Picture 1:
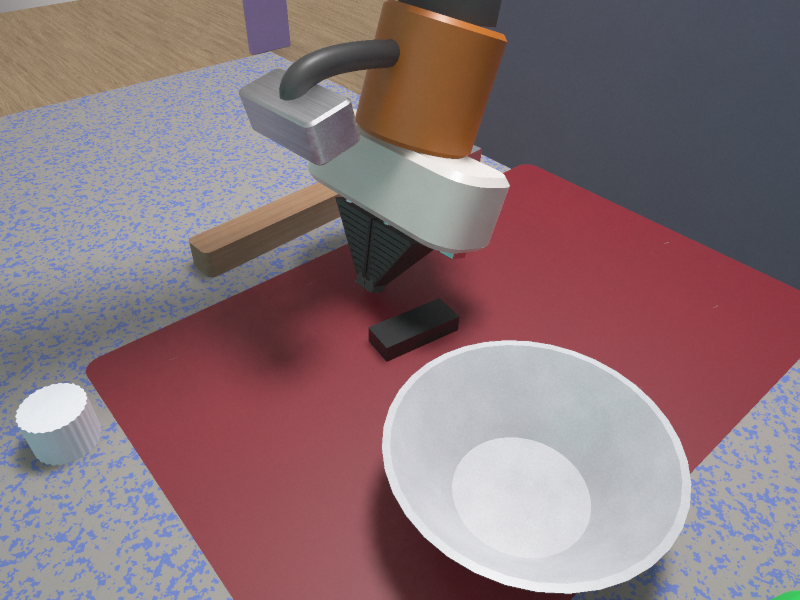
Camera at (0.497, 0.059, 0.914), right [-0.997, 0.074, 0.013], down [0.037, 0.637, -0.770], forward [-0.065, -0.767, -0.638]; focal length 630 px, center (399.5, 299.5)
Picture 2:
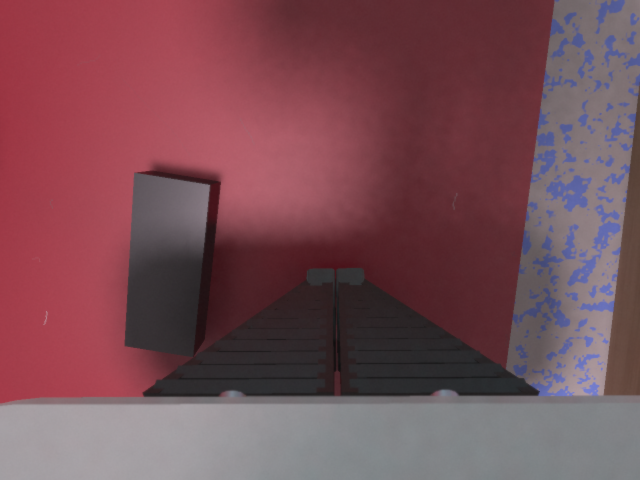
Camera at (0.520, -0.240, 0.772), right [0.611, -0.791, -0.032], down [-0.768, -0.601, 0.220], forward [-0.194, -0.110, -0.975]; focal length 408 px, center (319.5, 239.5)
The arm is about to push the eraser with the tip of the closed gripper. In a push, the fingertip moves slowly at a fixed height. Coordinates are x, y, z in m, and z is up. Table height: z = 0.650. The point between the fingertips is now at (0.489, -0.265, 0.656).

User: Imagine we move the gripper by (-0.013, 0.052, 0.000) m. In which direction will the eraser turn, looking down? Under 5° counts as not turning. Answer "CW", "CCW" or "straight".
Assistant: CCW

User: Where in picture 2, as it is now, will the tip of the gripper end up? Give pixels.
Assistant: (165, 211)

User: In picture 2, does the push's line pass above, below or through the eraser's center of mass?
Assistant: Above it
